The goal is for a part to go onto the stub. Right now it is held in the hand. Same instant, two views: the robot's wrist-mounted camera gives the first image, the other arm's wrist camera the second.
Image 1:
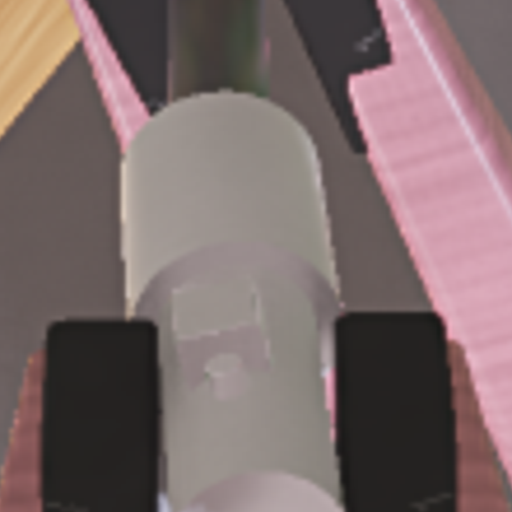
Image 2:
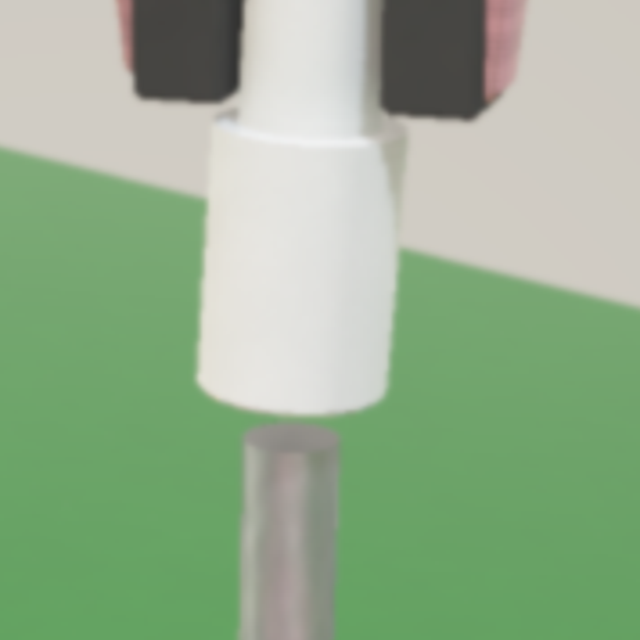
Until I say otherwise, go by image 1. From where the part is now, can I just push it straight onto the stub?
No. Tilt the part's rear end 2.9° left, pivoting on its leading end. Then push it straight on.

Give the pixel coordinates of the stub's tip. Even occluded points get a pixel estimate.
(218, 143)

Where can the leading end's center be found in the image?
(219, 176)

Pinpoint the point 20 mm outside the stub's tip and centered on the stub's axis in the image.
(221, 310)

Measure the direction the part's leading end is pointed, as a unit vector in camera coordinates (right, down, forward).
[-0.03, -0.56, 0.82]

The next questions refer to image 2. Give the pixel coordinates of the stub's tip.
(291, 437)

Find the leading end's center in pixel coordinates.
(291, 387)

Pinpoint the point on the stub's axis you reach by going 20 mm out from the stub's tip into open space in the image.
(298, 153)

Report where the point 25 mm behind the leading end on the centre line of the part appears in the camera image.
(318, 22)

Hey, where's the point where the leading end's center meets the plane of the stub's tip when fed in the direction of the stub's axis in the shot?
(290, 438)

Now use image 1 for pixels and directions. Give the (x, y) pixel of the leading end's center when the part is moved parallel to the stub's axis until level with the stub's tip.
(219, 147)
